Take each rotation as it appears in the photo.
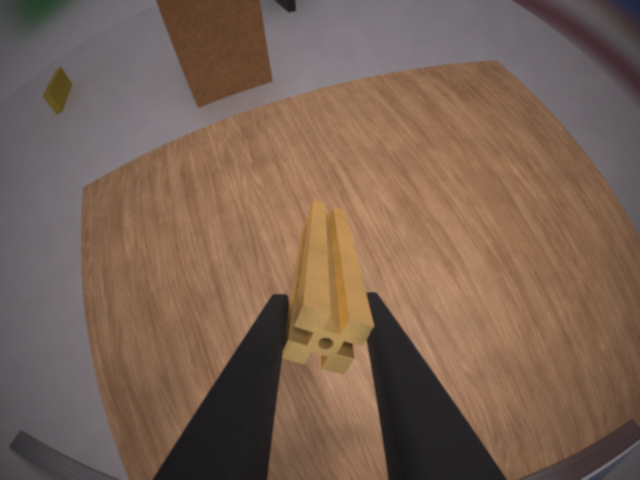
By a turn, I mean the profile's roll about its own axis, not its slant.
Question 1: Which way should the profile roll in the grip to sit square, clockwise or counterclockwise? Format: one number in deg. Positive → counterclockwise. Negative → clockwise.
22
